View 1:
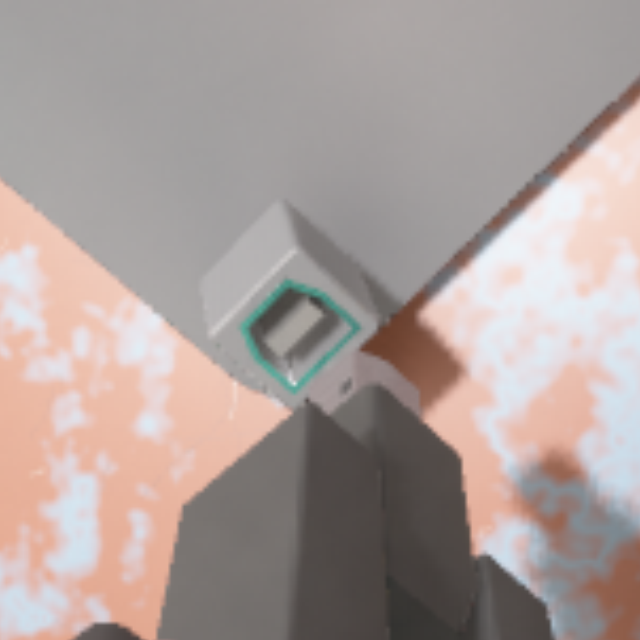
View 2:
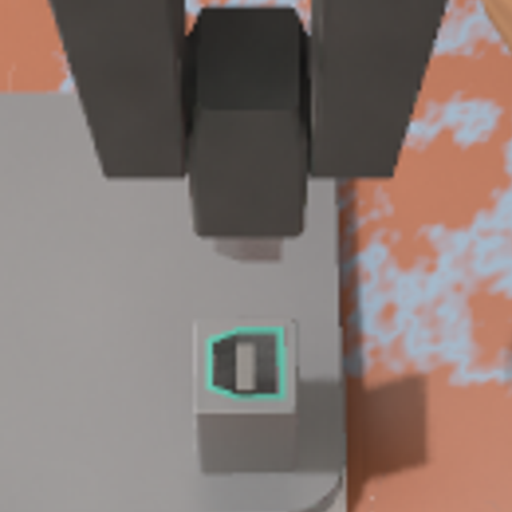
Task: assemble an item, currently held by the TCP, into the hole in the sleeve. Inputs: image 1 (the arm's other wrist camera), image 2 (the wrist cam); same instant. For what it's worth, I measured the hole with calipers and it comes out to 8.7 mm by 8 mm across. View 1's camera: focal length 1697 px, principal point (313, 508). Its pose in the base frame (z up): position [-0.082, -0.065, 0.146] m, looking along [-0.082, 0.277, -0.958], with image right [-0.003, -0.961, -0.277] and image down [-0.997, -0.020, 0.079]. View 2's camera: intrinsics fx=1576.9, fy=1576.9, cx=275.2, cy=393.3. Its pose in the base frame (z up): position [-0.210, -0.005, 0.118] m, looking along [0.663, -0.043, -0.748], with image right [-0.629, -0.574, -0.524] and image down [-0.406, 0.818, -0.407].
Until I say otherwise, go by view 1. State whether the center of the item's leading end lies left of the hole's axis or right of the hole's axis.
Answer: right

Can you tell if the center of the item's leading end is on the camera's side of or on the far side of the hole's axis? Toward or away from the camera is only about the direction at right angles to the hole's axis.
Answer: camera's side

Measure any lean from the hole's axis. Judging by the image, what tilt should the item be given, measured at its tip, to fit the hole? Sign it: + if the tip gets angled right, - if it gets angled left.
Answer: -8.1°

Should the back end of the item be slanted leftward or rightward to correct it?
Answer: It should be slanted rightward.

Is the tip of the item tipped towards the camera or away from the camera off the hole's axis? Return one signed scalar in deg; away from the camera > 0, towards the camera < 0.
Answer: -5.2

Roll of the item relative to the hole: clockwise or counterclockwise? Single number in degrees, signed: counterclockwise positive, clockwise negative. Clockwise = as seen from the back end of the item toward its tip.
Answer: 0.0
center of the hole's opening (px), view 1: (295, 332)
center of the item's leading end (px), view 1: (359, 391)
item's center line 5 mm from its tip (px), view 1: (360, 420)
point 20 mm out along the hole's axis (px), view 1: (317, 412)
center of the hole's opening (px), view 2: (245, 363)
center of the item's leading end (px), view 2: (248, 230)
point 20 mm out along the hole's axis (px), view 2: (243, 273)
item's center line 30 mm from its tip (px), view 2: (248, 92)
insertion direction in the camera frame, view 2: [-0.01, 0.48, 0.88]
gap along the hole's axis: 21.9 mm
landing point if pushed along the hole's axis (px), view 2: (250, 332)
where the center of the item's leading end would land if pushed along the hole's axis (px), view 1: (330, 305)
